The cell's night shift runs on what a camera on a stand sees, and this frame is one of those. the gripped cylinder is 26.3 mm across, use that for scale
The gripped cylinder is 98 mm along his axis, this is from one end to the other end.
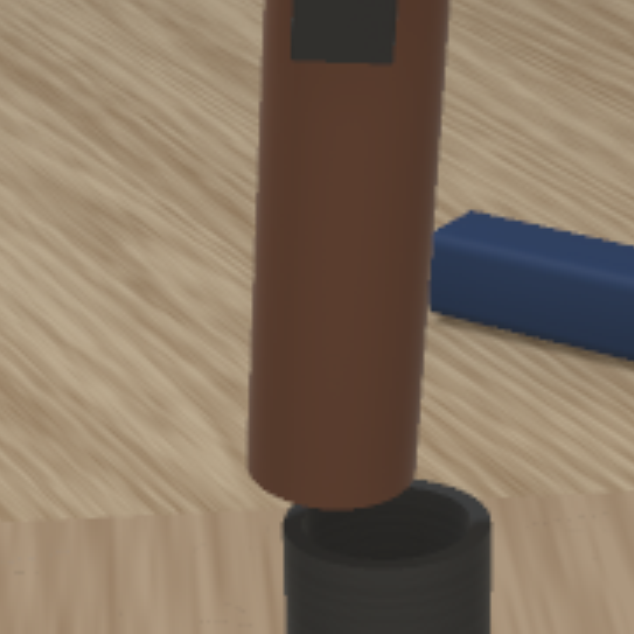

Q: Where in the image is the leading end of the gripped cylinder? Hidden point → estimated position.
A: (330,464)
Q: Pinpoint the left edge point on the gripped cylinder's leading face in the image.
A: (246,461)
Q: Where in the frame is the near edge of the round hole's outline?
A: (388,559)
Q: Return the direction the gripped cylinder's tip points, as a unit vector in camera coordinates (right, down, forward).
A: [-0.02, 0.81, 0.58]
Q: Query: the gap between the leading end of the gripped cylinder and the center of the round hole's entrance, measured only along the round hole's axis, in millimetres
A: 11.8 mm
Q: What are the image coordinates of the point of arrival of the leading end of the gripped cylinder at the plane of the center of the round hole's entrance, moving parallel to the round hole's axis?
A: (332,533)
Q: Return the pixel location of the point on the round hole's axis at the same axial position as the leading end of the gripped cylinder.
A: (385,453)
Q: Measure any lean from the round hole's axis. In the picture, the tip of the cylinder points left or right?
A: left
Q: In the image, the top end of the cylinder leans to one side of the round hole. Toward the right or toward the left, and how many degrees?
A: Toward the right, 4°
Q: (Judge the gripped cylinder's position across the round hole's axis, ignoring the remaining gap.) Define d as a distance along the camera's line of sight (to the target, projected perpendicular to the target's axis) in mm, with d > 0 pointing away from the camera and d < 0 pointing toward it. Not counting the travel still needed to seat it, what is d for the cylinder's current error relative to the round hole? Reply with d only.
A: -3.5
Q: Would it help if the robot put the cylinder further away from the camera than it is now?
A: Yes
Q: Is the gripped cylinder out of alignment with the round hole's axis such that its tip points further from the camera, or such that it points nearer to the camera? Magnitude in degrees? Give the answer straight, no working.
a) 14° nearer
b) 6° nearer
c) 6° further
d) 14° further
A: c
